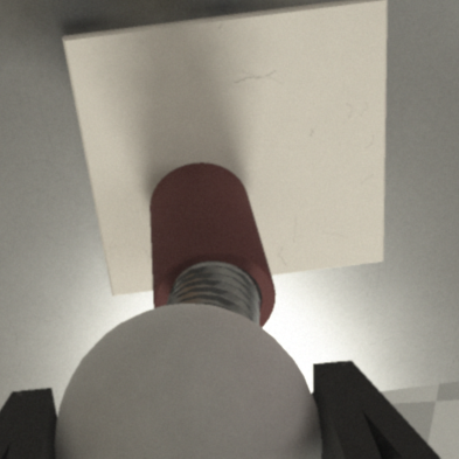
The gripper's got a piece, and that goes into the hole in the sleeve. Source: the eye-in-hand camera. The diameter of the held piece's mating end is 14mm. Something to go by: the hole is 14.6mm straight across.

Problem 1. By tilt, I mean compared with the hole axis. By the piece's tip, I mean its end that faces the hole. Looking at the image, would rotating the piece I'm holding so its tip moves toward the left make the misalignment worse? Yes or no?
No
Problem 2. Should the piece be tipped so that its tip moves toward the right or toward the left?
Its tip should move toward the left.
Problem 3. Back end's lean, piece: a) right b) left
b
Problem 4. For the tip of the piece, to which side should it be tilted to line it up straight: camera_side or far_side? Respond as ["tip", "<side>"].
["tip", "camera_side"]
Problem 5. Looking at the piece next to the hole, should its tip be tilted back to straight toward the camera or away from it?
Its tip should be tilted back toward the camera.
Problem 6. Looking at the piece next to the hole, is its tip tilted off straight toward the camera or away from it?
Its tip is tilted off away from the camera.
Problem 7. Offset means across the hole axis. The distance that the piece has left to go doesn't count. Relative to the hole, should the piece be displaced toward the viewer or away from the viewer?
Away from the viewer
